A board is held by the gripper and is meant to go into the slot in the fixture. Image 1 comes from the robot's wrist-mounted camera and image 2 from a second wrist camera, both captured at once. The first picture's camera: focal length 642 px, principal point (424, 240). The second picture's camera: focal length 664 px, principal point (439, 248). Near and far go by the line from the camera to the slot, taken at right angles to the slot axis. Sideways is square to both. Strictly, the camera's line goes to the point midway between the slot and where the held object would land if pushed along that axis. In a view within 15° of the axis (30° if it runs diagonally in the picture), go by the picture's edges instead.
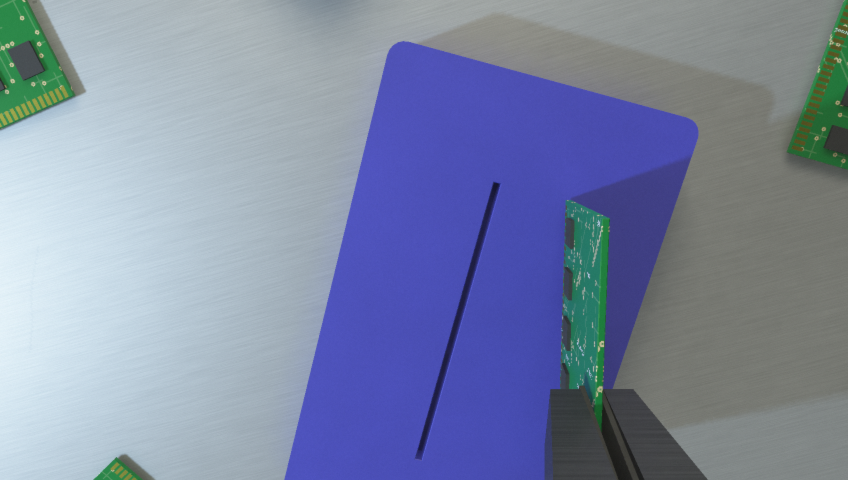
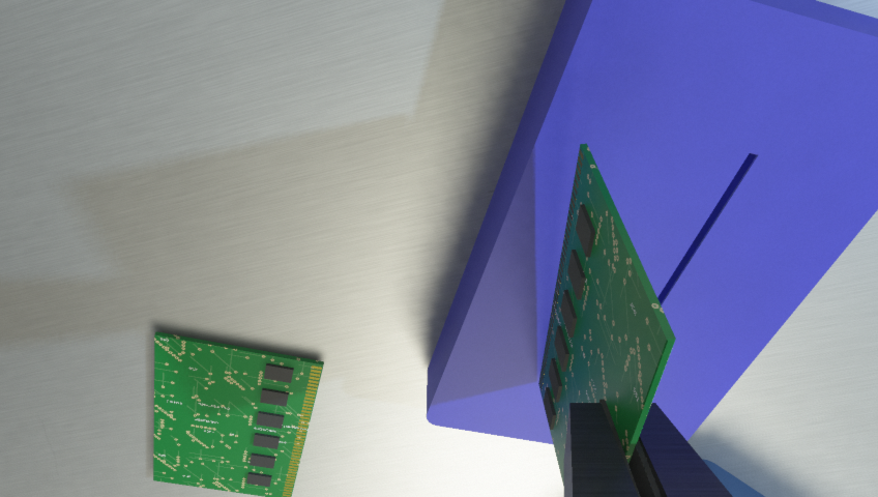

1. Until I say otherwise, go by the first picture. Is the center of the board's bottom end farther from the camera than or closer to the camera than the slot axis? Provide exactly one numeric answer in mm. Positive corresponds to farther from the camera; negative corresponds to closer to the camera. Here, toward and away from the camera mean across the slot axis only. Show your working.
The first picture: leading end at (563, 351), slot at (456, 327)
The second picture: leading end at (558, 283), slot at (667, 289)
Let g be the gap along the axis, d the offset away from the first picture's camera, and s the offset to the right in the first picture
s ≈ 28.0 mm
In the first picture it looks 11.7 mm out along the axis: 0.33 g + 0.92 d - 0.2 s = 11.7
In the second picture it looks -11.2 mm out along the axis: 0.71 g - 0.7 d - 0.07 s = -11.2
Solving: g = 4.1 mm, d = 17.3 mm
Answer: +17.3
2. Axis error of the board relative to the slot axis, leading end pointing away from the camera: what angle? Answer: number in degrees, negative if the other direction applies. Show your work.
Leading end at (563, 351)
20 mm back along its center line: (572, 372)
If it were straight, that would be at (579, 377)
The difference has a component of 6.6 px closer to the camera
At about 3.42 px/mm, that's 6.6 / 3.42 = 1.9 mm
Its back end leans asin(1.9 / 20) = 5° that way, so its leading end points farther from the camera
Answer: +5
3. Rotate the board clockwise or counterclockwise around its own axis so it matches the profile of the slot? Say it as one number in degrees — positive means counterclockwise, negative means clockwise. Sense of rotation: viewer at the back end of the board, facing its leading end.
-15
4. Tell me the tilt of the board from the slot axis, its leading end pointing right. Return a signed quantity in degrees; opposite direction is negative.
+3
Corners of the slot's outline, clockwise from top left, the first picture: (492, 188), (499, 189), (423, 455), (416, 453)
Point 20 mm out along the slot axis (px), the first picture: (459, 351)
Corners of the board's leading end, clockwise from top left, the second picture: (578, 151), (585, 151), (544, 378), (539, 379)
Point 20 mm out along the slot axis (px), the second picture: (687, 340)
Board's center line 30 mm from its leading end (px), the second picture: (586, 371)
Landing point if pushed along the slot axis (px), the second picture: (556, 273)
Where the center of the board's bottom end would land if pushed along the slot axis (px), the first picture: (560, 346)
